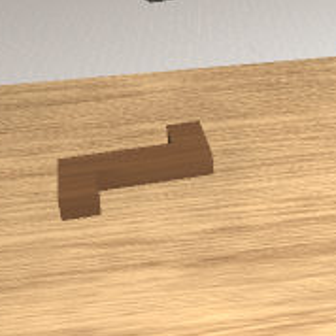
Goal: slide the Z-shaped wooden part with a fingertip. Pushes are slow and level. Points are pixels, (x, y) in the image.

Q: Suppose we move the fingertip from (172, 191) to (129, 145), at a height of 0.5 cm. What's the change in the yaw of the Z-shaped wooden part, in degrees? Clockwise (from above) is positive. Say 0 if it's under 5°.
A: -44
